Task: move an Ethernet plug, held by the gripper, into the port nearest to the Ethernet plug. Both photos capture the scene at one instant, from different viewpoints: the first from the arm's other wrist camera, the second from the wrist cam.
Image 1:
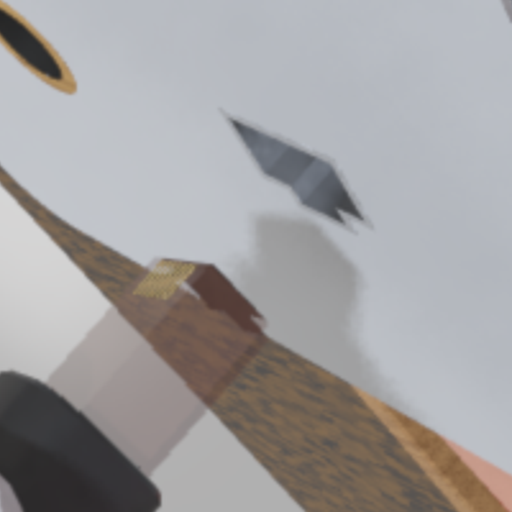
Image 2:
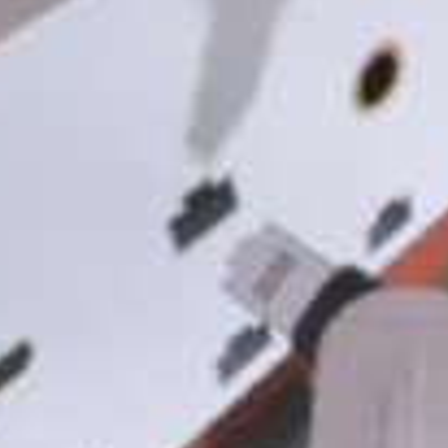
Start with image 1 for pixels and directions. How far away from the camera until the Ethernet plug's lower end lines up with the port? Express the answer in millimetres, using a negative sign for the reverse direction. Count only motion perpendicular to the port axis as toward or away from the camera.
1.1

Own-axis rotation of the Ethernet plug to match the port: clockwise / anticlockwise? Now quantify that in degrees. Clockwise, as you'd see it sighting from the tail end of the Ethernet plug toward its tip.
Clockwise, 26 deg

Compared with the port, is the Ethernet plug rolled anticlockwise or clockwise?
Anticlockwise
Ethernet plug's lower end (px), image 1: (211, 287)
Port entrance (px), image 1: (296, 168)
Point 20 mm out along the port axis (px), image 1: (129, 359)
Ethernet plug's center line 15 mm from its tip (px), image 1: (84, 432)
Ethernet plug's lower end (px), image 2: (252, 260)
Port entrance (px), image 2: (204, 214)
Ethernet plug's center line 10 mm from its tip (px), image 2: (303, 296)
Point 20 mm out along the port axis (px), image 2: (303, 283)
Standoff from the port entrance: 11.7 mm
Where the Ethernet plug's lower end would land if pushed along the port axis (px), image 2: (195, 220)
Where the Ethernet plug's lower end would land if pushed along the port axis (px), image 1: (310, 175)

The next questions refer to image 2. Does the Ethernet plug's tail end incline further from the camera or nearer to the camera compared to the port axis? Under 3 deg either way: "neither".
neither
